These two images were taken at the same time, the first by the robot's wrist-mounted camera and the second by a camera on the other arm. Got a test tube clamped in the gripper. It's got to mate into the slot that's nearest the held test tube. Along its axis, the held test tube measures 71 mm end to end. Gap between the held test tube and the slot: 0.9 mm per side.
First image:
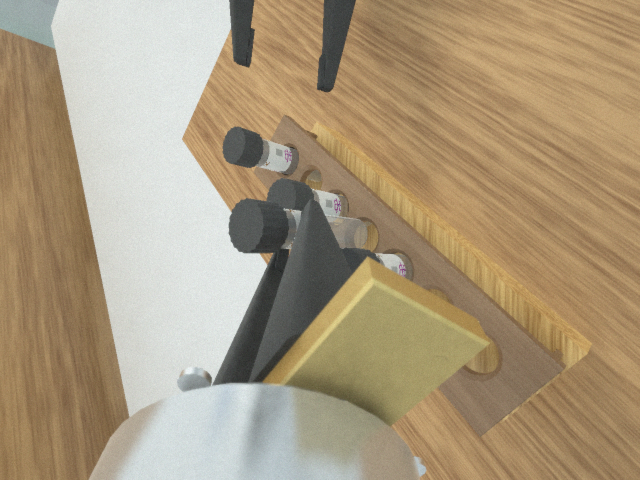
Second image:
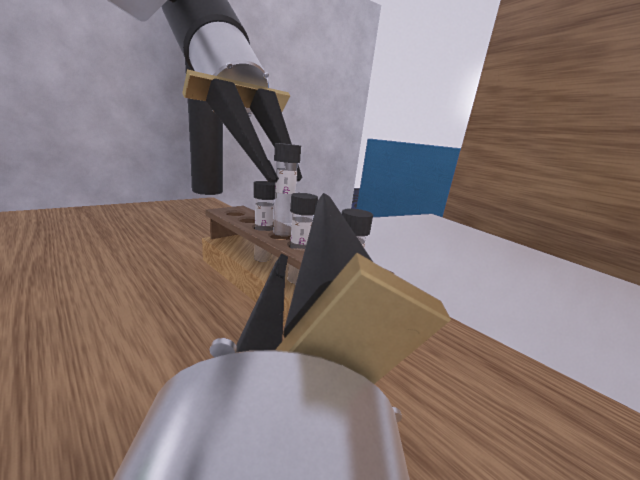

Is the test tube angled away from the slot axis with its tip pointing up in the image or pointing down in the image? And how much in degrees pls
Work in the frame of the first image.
up, 1°

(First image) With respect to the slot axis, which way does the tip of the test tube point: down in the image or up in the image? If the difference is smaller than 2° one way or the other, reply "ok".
ok

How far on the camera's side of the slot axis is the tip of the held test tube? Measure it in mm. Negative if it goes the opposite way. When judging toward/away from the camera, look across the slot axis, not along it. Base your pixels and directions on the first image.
-2

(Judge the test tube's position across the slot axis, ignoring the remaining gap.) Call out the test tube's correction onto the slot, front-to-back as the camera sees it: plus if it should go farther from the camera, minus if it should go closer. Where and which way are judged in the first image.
-2 mm
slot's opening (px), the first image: (361, 237)
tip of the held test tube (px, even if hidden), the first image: (355, 234)
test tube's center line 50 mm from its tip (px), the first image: (286, 228)
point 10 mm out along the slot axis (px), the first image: (350, 236)
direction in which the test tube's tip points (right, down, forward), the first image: [0.64, 0.03, 0.77]
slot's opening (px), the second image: (280, 235)
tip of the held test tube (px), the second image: (283, 233)
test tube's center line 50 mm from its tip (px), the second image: (286, 173)
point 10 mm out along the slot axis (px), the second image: (281, 224)
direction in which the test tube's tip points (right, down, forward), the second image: [-0.10, 0.94, 0.33]
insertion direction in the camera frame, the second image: [-0.11, 0.93, 0.35]
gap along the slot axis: 2 mm
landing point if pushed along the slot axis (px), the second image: (282, 236)
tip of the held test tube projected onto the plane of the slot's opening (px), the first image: (358, 234)

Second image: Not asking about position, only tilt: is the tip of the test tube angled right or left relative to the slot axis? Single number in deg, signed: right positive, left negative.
0
